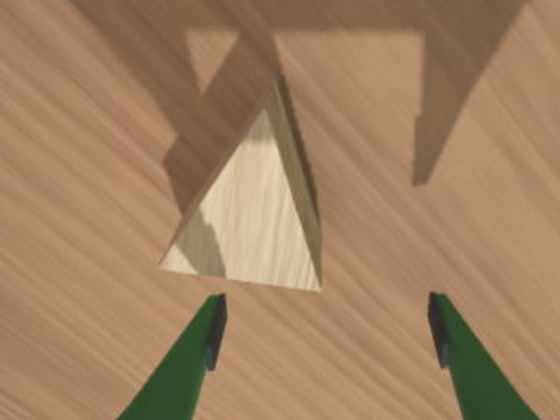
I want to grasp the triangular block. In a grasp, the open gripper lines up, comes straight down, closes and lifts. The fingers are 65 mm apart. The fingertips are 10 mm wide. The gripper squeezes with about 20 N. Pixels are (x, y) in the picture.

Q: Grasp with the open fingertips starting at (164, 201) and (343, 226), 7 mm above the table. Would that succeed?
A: Yes.
